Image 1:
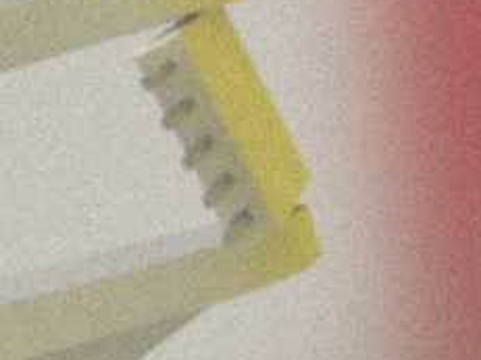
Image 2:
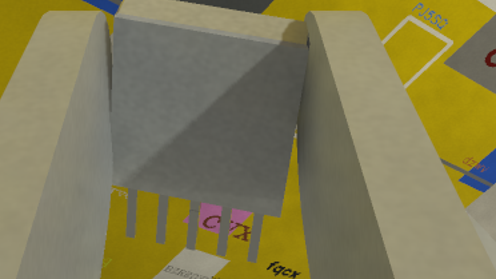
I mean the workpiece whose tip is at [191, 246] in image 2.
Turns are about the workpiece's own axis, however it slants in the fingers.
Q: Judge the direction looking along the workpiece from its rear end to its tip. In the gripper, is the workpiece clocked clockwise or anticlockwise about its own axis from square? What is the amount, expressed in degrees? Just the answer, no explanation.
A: Clockwise, 10 degrees

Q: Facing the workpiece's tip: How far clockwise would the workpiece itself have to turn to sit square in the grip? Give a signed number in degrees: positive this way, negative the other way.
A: 10
